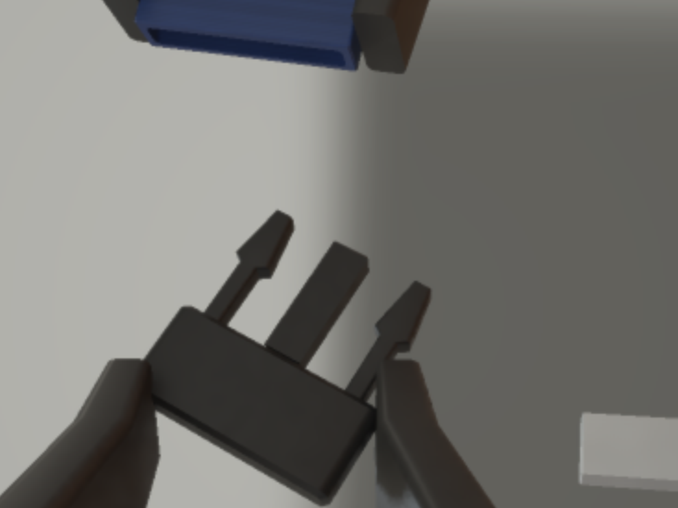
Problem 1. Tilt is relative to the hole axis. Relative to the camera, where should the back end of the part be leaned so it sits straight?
Away from the camera
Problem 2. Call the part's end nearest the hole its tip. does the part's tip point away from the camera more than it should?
yes
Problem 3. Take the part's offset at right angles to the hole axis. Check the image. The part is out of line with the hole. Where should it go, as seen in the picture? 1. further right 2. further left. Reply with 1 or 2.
2
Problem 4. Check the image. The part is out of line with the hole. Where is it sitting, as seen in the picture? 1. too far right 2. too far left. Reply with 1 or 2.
1
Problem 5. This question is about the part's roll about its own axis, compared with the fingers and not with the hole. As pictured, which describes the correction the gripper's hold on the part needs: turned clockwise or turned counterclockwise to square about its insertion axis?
It needs to be turned clockwise.
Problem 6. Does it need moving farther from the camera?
No.
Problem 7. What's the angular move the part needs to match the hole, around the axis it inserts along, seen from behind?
2 degrees counterclockwise
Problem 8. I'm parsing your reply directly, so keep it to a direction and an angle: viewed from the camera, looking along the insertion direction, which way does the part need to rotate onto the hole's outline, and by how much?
counterclockwise 2°
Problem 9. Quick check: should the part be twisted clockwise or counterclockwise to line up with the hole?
counterclockwise
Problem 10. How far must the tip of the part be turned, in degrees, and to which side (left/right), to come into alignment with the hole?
21 degrees, left
